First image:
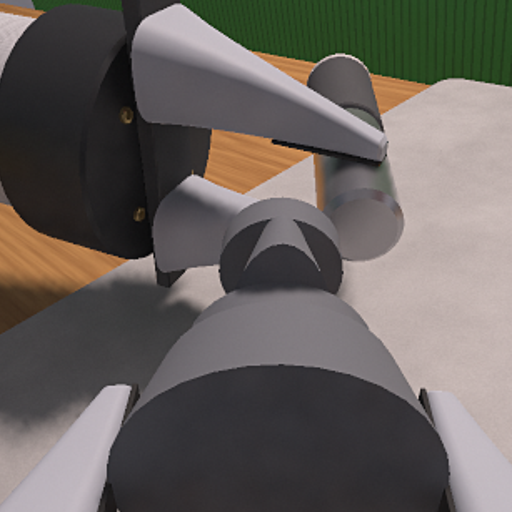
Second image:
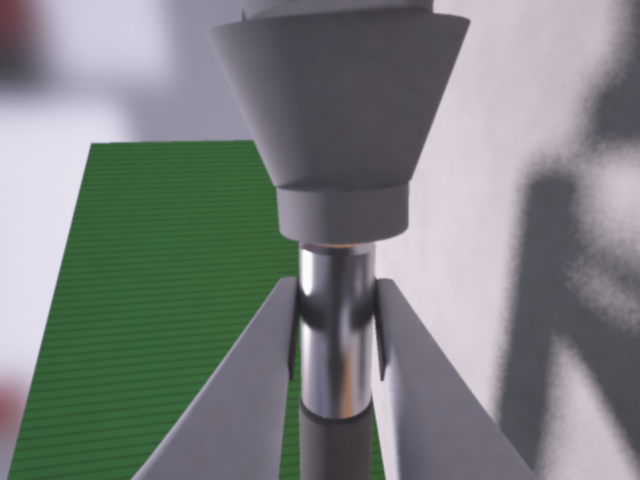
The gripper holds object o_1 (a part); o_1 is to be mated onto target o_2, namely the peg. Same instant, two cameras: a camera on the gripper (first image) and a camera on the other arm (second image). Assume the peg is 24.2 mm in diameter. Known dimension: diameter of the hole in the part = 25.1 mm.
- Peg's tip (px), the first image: (361, 230)
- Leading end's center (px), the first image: (281, 250)
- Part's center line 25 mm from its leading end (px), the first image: (280, 305)
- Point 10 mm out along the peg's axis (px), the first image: (364, 250)
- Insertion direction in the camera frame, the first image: [0.00, -0.65, 0.76]
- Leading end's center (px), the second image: (343, 227)
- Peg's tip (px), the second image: (337, 237)
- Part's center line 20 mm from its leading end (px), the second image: (341, 144)
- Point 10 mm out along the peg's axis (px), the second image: (337, 206)
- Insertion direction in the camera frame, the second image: [-0.01, 0.97, 0.26]
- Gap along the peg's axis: 8.9 mm
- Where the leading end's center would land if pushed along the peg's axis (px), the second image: (343, 261)
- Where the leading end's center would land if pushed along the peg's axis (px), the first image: (281, 232)
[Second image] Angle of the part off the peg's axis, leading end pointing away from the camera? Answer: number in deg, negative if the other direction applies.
0
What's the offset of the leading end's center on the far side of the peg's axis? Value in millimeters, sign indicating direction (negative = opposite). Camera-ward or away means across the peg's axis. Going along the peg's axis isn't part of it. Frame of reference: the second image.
-22.2
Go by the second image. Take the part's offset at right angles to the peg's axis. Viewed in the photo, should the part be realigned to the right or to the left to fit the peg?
Left
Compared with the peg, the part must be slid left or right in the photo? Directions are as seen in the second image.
Left
